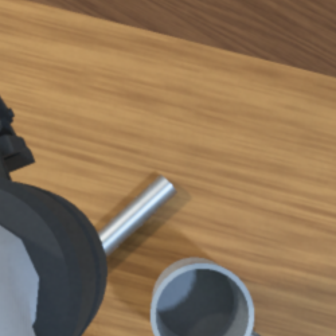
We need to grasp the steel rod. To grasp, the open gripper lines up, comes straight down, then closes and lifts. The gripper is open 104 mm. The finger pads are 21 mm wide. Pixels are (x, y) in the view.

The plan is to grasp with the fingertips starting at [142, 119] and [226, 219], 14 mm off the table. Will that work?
No.
